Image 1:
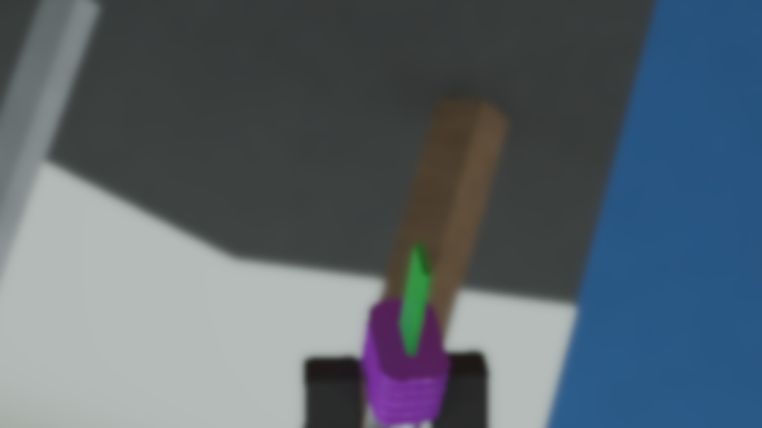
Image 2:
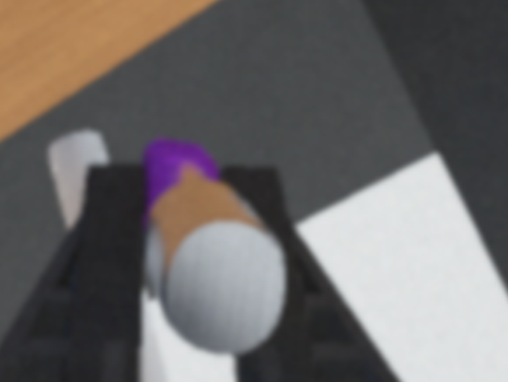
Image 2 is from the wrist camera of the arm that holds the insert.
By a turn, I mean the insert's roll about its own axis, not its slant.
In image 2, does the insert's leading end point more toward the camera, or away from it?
Away
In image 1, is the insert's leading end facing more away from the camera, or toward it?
Toward
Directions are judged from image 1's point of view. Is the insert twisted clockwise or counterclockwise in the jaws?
Counterclockwise
